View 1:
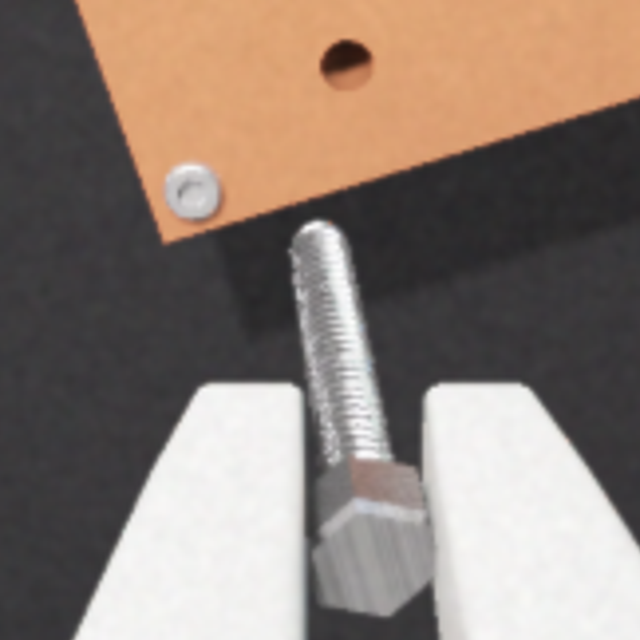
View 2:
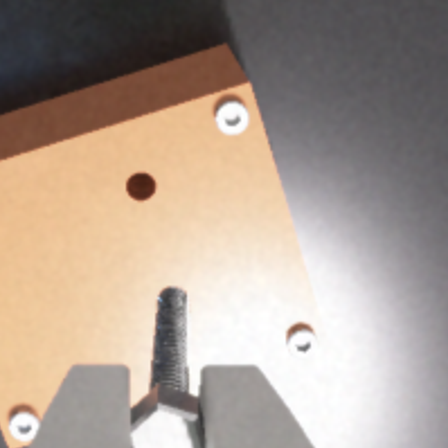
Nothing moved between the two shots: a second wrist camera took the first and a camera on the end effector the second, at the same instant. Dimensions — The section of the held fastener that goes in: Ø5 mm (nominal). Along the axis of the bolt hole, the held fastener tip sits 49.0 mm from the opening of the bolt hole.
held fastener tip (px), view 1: (319, 247)
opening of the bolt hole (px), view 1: (347, 65)
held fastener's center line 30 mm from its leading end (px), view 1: (358, 477)
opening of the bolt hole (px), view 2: (141, 186)
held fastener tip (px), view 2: (173, 300)
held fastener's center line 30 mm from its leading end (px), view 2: (168, 405)
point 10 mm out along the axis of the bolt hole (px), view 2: (142, 204)
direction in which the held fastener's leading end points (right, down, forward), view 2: [0.07, -0.12, 0.99]
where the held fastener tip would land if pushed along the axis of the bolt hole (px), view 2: (160, 185)
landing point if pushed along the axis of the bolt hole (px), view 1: (313, 68)
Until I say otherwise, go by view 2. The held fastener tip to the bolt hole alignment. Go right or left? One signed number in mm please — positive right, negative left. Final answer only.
-4
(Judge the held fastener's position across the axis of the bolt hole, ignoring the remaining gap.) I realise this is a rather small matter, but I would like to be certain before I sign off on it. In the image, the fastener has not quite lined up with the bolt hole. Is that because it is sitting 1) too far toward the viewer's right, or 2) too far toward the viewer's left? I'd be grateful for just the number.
1
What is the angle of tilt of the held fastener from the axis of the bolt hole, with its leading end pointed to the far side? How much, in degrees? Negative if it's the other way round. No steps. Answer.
+5
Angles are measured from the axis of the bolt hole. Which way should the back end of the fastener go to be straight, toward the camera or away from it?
Away from the camera, by 5°.
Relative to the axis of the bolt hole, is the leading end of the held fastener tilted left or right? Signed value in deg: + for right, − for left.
+4
